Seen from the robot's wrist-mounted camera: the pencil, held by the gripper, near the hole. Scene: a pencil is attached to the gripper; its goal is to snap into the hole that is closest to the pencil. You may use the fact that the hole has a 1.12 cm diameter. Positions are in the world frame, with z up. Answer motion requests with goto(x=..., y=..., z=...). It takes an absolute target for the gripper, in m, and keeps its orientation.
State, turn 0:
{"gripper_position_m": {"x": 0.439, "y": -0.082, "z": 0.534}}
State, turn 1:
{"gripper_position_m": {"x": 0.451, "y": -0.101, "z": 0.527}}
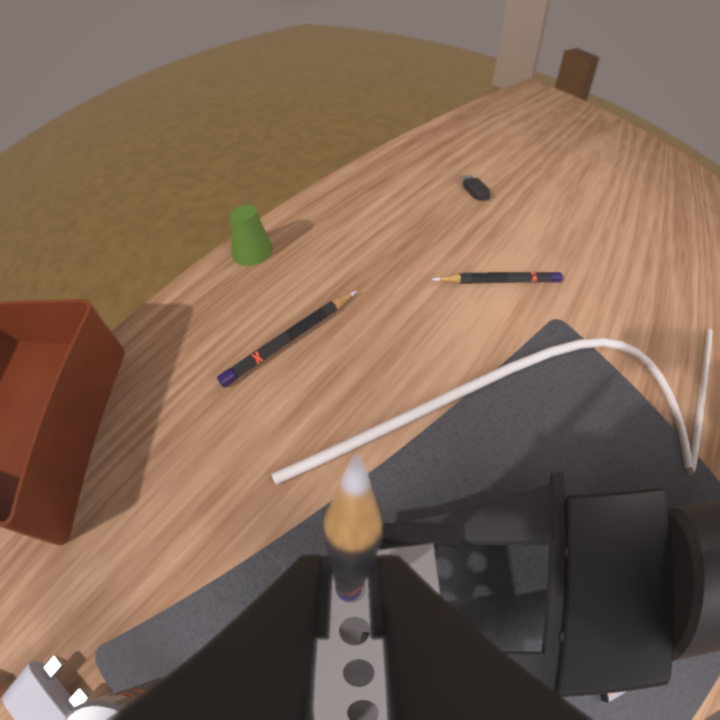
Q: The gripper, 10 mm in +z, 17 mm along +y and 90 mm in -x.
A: goto(x=0.361, y=-0.084, z=0.537)
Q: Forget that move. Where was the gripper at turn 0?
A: {"x": 0.439, "y": -0.082, "z": 0.534}
